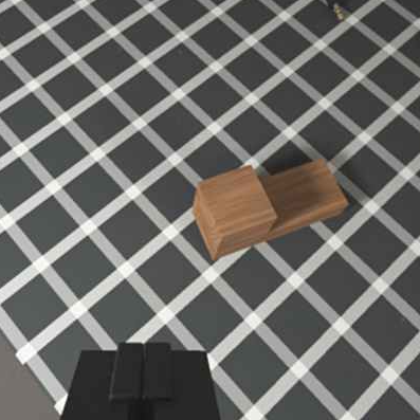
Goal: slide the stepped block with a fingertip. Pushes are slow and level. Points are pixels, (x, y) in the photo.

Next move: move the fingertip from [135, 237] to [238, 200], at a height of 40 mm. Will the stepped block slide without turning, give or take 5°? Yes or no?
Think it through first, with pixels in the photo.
In the photo, it goes mostly right.
The center of mass is at [255, 208]. Projected to the push's height, it's at [263, 193].
The push's line passes through the center of mass.
Pushing right, through the center of mass, slides it with almost no turn.
Answer: Yes
